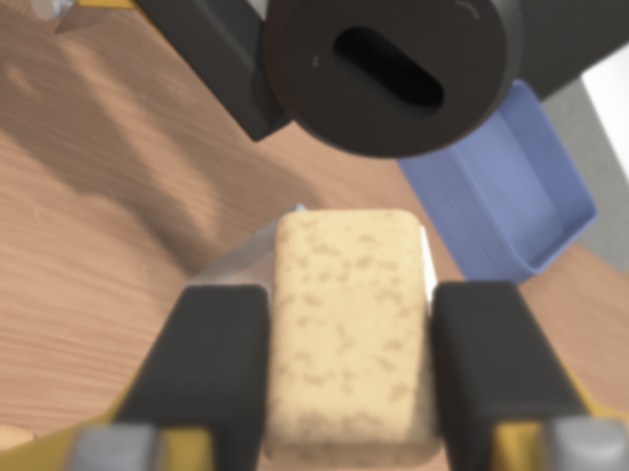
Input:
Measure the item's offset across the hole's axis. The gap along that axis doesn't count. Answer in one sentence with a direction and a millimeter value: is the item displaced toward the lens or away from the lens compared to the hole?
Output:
It is displaced 3.4 mm away from the lens.
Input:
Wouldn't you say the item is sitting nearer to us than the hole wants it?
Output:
No
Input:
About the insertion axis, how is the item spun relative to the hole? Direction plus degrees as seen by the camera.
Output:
CCW 41°
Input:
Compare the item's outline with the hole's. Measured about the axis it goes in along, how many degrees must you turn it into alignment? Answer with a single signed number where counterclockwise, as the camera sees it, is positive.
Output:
-41 degrees
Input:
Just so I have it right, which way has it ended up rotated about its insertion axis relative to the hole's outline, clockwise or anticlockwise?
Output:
Anticlockwise
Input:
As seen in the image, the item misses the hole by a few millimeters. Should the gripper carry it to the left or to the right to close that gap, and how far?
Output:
To the right, 5.7 mm
